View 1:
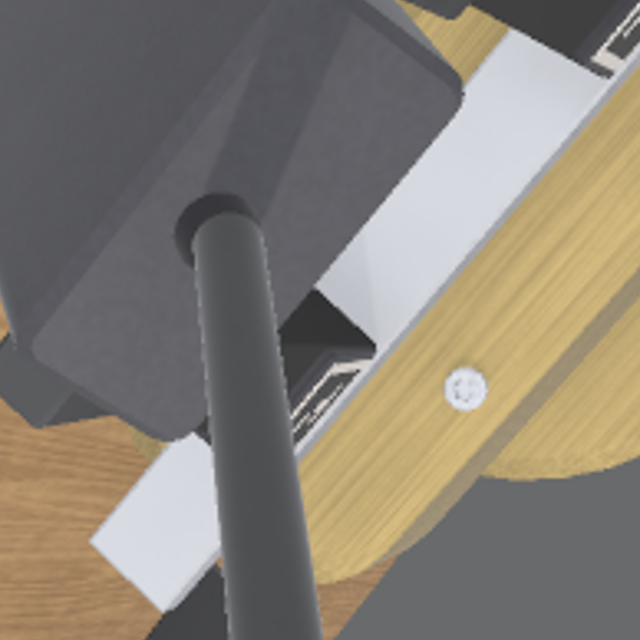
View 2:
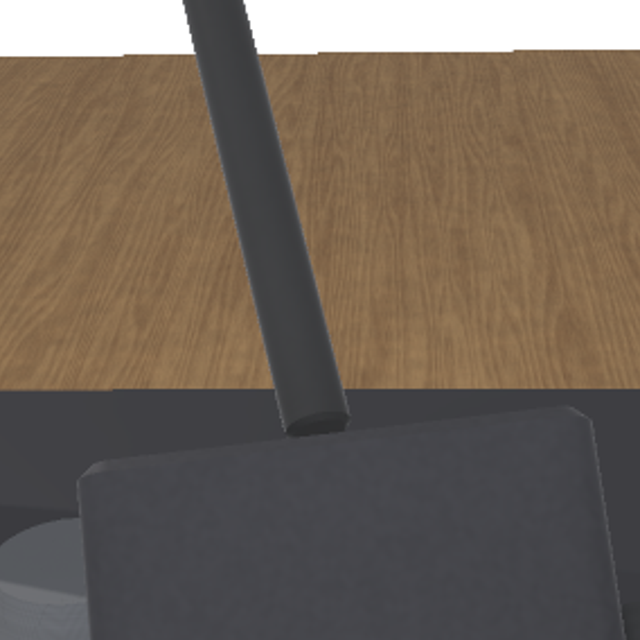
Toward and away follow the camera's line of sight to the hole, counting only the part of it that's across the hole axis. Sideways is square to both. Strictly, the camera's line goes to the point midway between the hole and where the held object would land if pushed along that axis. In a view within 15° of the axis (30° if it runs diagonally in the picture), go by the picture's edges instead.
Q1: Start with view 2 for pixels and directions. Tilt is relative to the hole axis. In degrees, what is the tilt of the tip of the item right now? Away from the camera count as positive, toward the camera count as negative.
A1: -7°
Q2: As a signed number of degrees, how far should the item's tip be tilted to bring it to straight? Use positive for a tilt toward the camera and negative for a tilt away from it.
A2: -7°
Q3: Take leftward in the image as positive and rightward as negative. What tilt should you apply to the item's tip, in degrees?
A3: 7°
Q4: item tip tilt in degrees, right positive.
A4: 7
